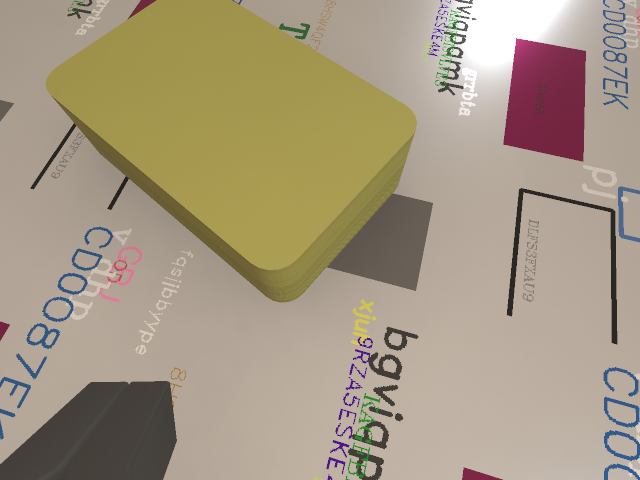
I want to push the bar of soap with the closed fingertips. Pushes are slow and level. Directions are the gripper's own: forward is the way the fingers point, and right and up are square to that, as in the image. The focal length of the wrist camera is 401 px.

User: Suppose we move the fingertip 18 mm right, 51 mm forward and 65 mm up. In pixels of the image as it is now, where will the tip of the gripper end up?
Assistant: (246, 100)

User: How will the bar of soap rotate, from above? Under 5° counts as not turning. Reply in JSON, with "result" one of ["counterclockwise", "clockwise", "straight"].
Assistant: {"result": "counterclockwise"}
